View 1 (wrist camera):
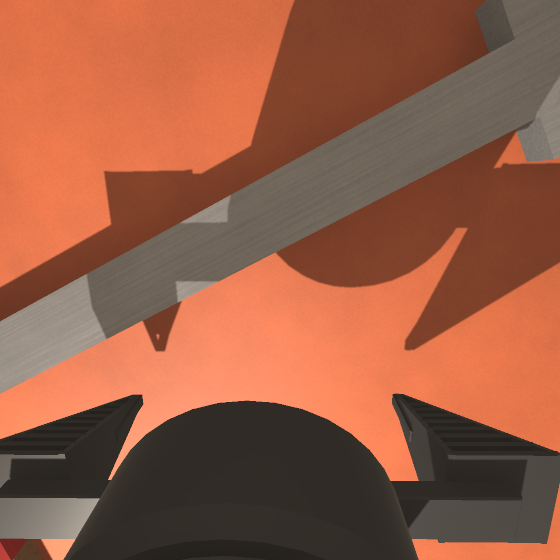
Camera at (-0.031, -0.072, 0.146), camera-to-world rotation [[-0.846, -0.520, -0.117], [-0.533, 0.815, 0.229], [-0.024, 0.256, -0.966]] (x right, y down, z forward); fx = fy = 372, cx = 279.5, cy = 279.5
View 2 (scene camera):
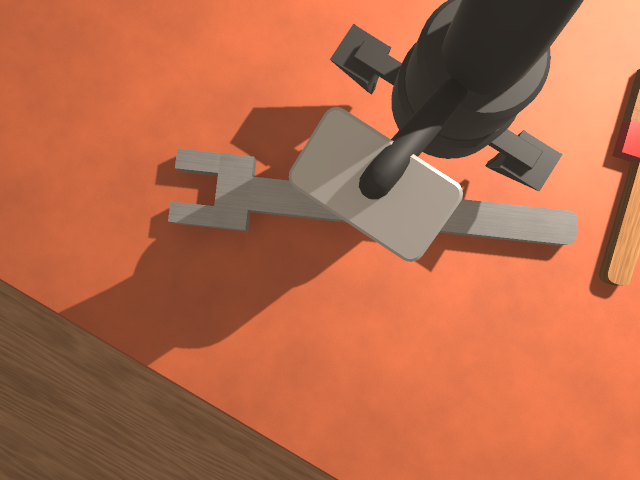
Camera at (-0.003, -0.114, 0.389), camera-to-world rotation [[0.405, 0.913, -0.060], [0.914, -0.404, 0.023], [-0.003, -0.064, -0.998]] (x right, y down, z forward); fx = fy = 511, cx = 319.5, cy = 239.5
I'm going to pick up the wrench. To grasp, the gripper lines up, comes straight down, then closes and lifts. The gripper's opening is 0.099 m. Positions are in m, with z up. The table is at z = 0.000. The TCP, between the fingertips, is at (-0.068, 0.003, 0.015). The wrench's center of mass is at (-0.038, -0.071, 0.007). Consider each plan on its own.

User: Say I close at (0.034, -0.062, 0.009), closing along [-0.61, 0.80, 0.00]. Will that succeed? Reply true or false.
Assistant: false

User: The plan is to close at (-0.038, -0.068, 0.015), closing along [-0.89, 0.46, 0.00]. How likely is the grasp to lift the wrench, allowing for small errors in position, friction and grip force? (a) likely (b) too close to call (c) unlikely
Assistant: b

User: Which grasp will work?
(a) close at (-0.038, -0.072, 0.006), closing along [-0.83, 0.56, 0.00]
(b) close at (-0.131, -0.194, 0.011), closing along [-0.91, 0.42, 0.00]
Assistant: (a)

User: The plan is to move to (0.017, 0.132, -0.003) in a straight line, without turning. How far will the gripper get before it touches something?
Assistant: About 0.102 m

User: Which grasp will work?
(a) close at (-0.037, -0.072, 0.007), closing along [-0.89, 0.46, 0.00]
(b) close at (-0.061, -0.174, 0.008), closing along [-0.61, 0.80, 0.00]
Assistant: (a)

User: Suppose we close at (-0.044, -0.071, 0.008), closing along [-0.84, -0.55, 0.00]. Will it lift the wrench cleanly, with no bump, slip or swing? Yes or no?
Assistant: No

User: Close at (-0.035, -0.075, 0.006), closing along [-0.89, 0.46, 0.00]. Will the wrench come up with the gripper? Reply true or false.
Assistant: true

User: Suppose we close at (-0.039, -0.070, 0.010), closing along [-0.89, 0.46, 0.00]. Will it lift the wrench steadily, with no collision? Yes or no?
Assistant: Yes

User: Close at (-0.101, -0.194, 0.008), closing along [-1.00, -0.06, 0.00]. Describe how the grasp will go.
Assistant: It slips out as the fingers close.

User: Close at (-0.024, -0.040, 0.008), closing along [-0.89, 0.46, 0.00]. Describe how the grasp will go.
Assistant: It swings in the fingers, since they grip too far from its center of mass.

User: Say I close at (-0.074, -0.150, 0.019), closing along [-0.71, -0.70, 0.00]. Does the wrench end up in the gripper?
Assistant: No

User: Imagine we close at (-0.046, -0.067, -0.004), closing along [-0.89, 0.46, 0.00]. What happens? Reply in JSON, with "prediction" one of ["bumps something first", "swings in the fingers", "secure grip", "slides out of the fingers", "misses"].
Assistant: {"prediction": "bumps something first"}

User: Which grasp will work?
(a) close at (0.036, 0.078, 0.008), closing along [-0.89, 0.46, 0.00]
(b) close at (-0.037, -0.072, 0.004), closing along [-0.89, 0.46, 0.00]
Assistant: (b)
